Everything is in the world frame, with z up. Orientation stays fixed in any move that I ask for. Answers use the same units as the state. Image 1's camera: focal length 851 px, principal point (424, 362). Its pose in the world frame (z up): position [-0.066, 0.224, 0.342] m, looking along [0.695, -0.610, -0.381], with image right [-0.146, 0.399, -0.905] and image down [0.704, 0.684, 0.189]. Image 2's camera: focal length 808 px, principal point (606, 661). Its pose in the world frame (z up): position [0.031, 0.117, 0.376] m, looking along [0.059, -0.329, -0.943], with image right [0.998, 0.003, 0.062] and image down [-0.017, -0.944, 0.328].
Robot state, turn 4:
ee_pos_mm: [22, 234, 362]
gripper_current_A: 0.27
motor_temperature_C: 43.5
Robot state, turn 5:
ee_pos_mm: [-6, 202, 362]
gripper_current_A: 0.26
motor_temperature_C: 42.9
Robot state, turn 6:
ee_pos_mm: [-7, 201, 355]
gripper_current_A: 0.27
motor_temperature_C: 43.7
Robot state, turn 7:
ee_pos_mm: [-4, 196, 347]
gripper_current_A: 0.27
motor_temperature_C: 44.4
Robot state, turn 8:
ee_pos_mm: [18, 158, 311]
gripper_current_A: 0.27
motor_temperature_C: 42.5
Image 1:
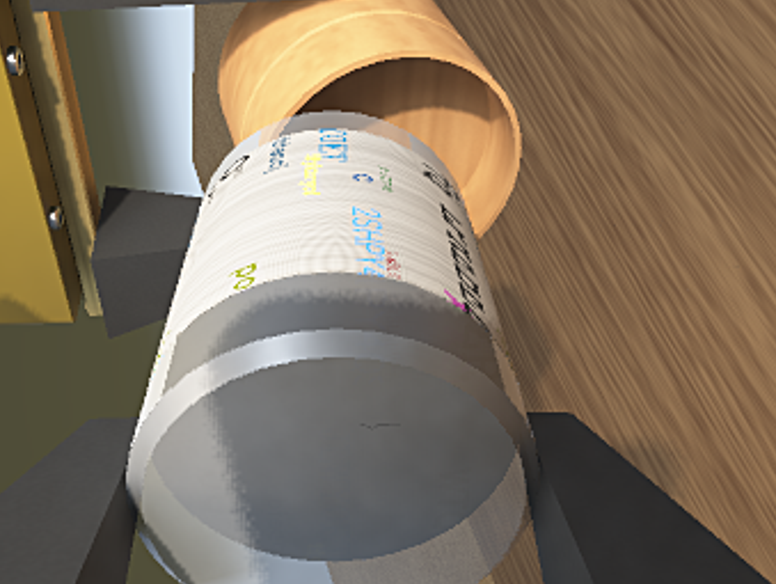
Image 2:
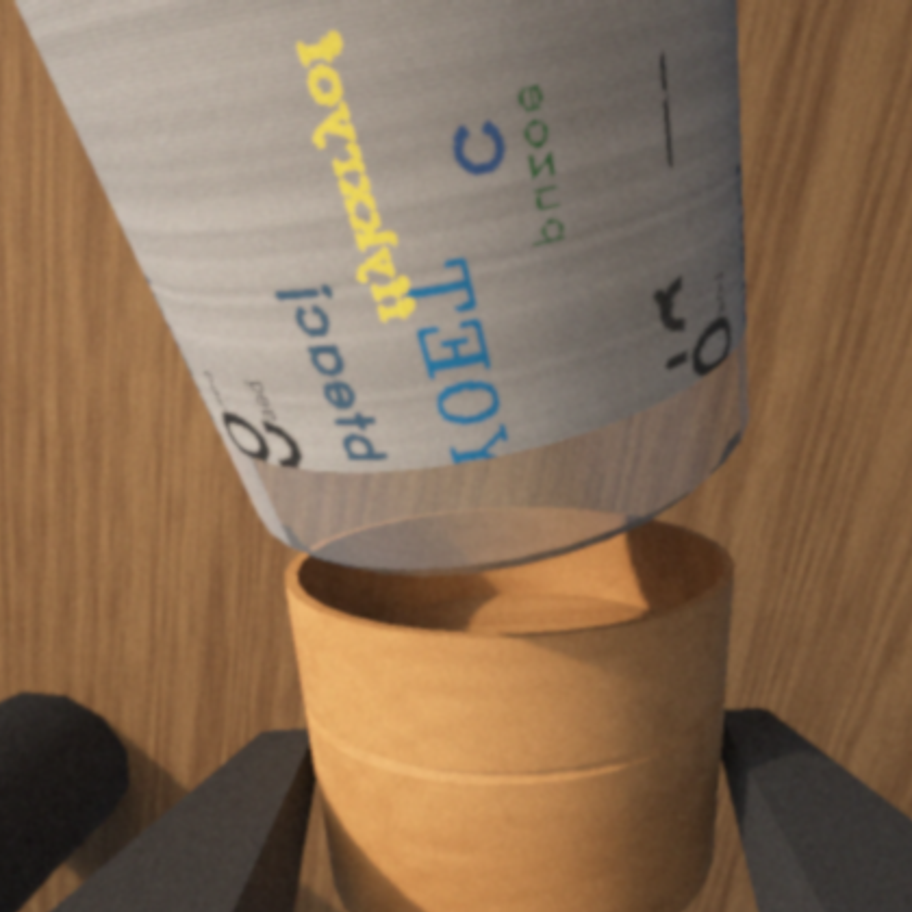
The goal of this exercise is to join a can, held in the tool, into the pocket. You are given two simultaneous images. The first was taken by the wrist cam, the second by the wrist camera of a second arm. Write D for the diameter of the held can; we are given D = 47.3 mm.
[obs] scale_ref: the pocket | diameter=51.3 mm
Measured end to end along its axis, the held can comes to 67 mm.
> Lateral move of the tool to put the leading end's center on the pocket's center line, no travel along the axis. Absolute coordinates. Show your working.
Now at [18, 158, 311]
Move by [0, 1, -16]
x: 18 + 0 = 18
y: 158 + 1 = 159
z: 311 - 16 = 295
Answer: [18, 159, 295]
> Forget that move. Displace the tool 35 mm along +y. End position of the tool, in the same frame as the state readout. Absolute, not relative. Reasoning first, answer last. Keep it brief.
Now at [18, 158, 311]
Move by [0, 35, 0]
x: 18 + 0 = 18
y: 158 + 35 = 193
z: 311 + 0 = 311
Answer: [18, 193, 311]
